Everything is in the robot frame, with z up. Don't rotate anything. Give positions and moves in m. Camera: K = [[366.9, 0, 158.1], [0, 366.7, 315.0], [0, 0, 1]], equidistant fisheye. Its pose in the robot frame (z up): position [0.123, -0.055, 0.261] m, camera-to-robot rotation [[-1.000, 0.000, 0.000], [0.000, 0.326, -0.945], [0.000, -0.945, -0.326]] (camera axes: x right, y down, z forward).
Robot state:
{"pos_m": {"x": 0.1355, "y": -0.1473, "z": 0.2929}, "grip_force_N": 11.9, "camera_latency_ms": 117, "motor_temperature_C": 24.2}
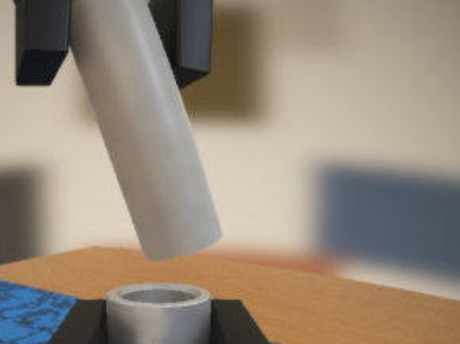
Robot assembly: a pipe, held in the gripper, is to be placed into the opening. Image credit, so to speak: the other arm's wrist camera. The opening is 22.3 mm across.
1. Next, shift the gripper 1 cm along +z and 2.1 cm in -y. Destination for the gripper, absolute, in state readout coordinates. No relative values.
{"x": 0.1355, "y": -0.1683, "z": 0.3029}
